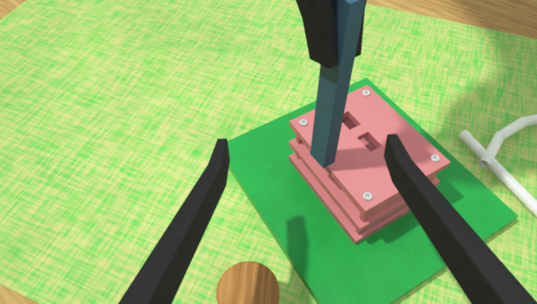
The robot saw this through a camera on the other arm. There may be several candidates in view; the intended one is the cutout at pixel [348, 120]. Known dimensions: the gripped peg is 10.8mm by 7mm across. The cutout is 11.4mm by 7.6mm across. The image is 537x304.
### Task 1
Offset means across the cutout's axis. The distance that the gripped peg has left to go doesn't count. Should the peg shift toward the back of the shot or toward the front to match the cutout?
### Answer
Toward the back

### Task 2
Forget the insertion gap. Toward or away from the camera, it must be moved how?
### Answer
Away from the camera

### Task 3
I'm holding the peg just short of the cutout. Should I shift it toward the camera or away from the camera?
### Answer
I should shift it away from the camera.

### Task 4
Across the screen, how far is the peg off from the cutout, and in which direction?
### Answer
10.6 mm to the left
